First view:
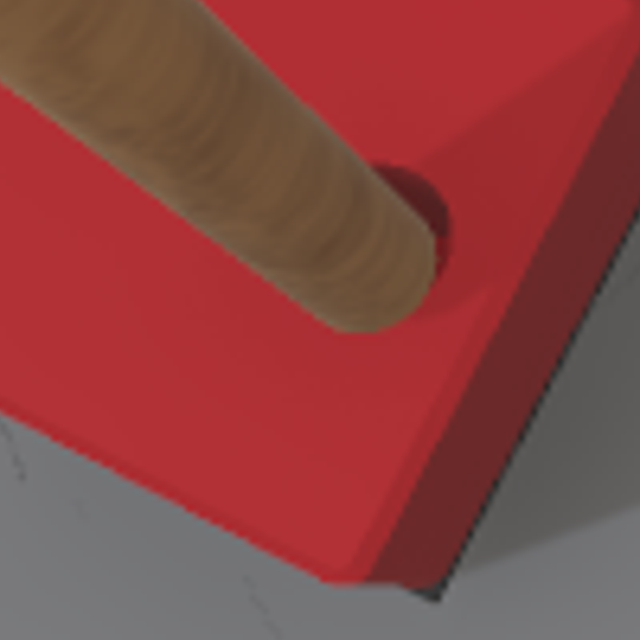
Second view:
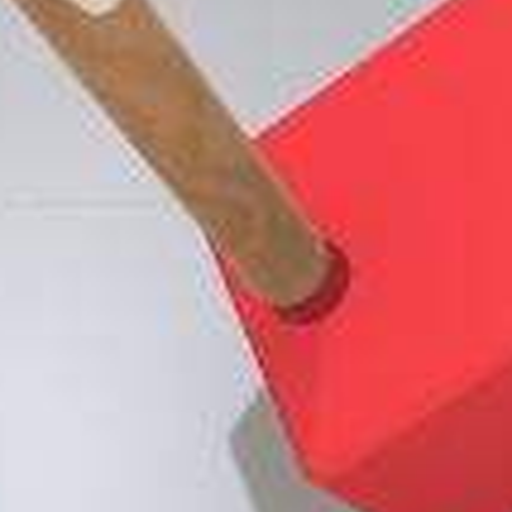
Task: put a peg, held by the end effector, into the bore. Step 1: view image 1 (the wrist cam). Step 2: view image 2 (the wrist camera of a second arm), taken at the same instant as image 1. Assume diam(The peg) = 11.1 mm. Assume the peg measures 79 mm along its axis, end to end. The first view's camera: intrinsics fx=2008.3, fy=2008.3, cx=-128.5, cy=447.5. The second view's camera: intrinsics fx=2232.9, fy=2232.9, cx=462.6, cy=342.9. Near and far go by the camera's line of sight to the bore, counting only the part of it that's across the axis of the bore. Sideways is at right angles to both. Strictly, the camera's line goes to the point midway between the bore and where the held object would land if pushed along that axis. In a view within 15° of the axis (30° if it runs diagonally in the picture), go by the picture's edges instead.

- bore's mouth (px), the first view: (375, 238)
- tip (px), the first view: (367, 265)
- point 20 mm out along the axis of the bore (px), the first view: (318, 194)
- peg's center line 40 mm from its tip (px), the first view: (148, 79)
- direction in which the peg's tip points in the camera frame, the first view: [0.54, 0.22, 0.81]
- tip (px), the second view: (287, 265)
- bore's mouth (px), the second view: (309, 282)
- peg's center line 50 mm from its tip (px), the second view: (136, 70)
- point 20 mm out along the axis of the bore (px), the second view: (225, 220)
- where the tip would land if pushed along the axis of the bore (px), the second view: (297, 273)
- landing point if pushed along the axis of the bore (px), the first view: (373, 270)

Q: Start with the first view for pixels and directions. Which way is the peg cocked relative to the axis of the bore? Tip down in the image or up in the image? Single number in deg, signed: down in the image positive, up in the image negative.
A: 9.2

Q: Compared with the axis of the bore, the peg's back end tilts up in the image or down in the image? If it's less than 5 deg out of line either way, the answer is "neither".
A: up

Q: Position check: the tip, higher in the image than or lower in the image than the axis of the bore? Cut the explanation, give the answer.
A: lower

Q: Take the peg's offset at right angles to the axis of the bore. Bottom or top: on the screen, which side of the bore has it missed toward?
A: bottom

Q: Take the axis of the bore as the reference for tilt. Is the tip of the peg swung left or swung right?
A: It's swung right.

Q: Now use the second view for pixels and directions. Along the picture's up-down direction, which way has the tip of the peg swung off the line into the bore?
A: Downward

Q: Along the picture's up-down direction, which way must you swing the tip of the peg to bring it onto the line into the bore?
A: Upward
